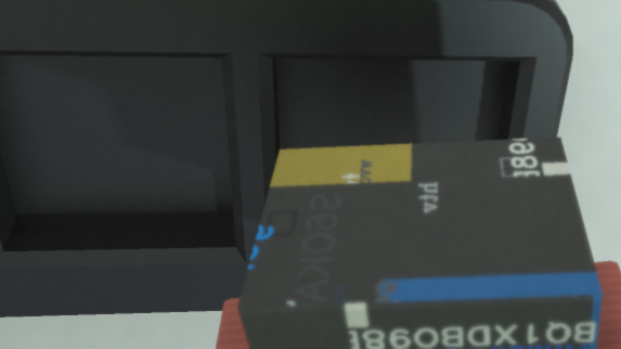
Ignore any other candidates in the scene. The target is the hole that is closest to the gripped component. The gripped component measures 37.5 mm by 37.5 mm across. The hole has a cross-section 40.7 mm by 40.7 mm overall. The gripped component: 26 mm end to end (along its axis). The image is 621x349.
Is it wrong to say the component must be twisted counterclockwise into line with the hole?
Yes
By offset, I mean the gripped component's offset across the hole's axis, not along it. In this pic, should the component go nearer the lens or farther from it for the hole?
Farther
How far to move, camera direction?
2.0 mm away from the camera.
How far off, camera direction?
2.0 mm too close to the camera.
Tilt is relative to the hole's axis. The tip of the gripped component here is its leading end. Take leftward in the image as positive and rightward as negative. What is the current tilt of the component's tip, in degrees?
-6°
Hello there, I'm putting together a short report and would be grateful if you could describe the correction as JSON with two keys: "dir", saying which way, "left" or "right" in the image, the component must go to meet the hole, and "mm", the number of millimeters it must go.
{"dir": "left", "mm": 4.0}
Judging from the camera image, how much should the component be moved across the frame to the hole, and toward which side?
4.0 mm toward the left
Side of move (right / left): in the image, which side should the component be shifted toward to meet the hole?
Left
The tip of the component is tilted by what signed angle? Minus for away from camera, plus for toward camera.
+2°
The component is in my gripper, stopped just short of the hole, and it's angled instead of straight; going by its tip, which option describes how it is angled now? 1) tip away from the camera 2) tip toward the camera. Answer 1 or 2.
2
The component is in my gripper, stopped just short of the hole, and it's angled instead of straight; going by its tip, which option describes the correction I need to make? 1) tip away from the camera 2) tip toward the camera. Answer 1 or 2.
1
